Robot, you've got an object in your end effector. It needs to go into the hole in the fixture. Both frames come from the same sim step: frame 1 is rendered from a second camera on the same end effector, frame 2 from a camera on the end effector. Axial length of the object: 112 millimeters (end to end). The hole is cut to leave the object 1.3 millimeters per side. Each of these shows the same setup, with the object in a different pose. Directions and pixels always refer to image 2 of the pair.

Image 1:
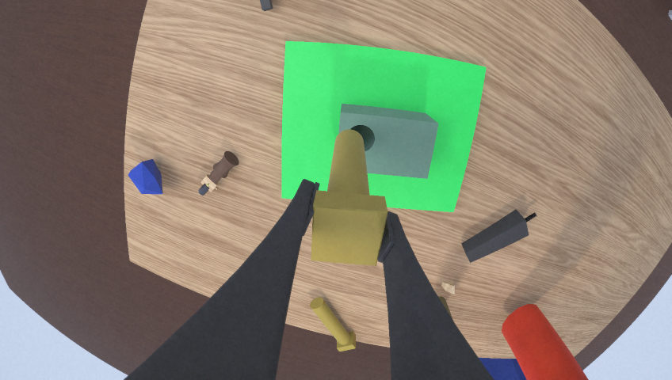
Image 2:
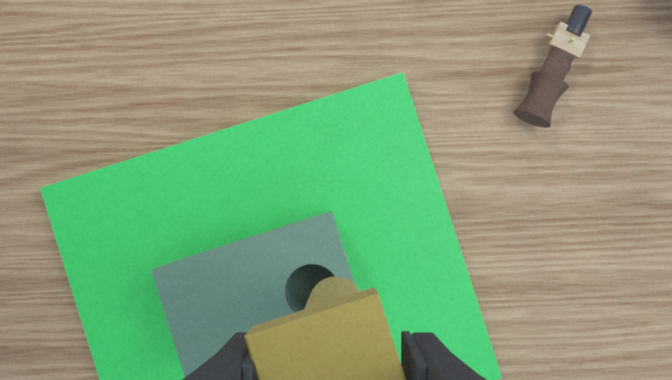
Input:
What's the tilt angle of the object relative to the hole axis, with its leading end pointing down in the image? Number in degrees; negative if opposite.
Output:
2
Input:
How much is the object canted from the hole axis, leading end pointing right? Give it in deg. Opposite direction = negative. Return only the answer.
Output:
0
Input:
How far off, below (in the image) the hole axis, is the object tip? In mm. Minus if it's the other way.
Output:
0.6

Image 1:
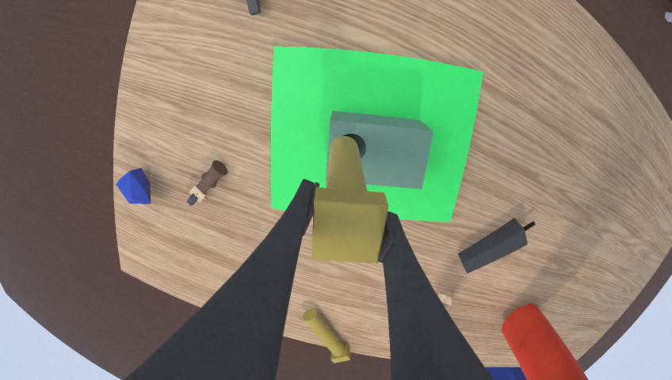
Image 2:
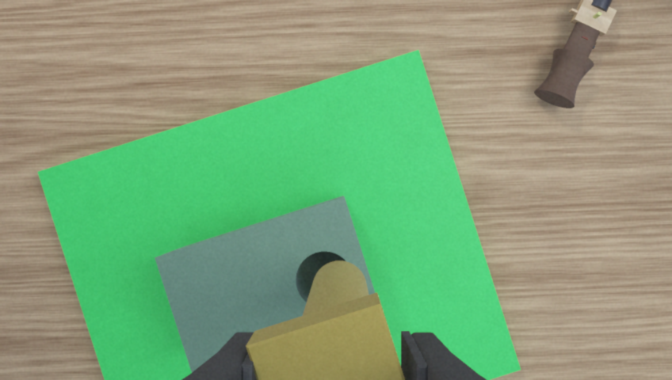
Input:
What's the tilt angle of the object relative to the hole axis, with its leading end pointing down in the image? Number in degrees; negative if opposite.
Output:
-1
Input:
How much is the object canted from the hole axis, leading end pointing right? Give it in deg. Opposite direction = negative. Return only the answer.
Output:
1
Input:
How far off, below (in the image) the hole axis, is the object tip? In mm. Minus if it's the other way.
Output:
0.7

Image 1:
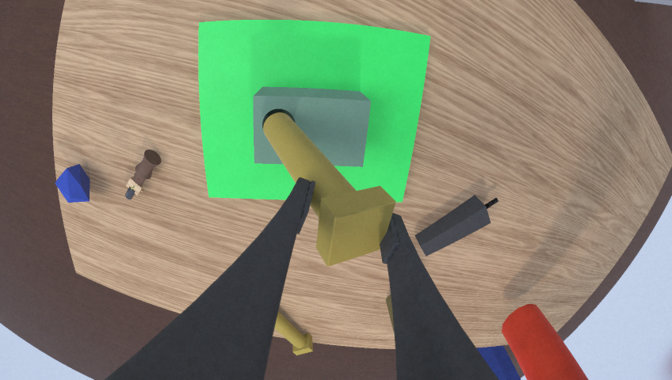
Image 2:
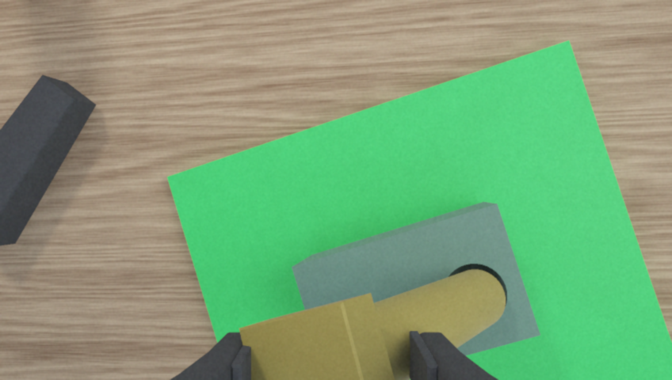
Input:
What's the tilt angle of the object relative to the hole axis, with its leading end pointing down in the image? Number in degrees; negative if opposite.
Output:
0
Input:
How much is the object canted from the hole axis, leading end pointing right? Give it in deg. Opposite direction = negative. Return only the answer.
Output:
23
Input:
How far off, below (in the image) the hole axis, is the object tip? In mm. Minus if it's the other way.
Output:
0.2

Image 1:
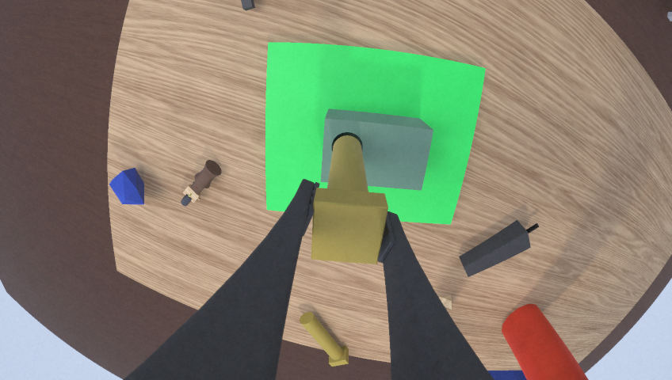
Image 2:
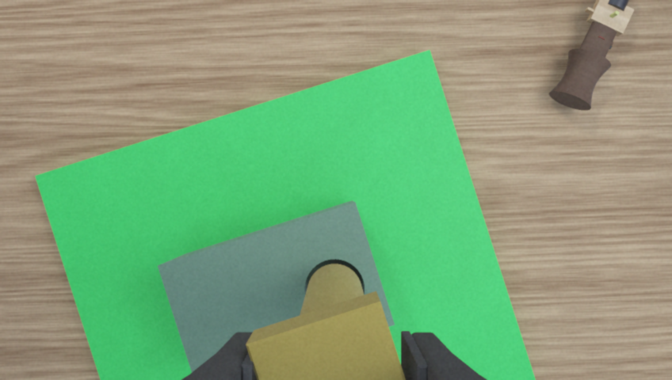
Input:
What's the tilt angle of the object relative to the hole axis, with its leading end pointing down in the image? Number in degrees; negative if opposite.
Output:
0
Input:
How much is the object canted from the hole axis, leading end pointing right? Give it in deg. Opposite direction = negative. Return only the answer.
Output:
0
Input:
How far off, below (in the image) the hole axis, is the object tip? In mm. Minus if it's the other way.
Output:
0.0

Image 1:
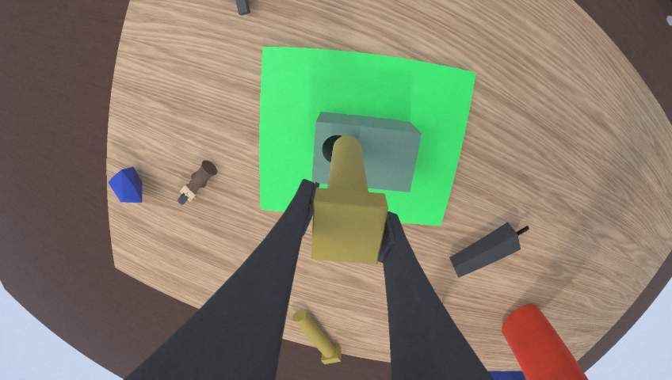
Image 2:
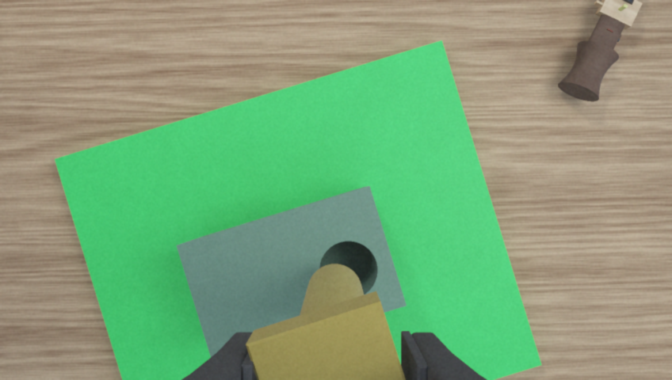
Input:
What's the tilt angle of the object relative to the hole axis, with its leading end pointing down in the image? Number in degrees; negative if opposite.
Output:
0
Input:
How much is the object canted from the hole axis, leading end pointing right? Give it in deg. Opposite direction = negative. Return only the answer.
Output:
0
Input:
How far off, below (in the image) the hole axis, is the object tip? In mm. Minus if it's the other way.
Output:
6.6

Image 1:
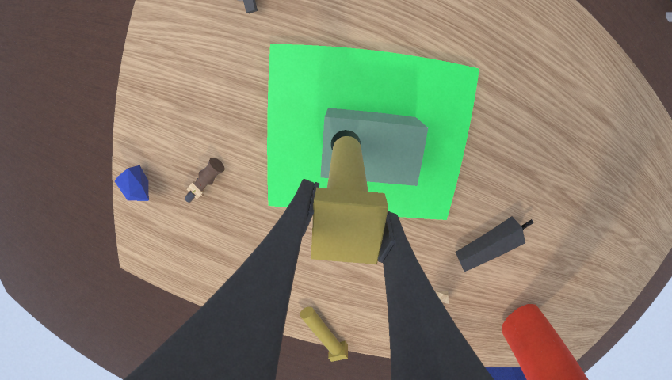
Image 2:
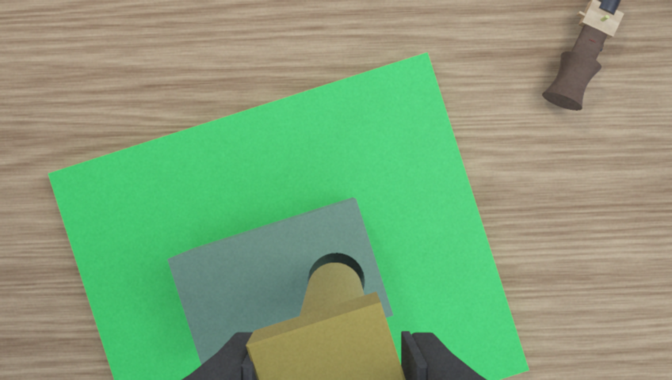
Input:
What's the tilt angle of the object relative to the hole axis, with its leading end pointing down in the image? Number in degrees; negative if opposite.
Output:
0
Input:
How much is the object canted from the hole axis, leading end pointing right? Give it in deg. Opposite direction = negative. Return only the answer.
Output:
0
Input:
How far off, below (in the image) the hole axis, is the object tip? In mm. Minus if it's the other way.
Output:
0.8
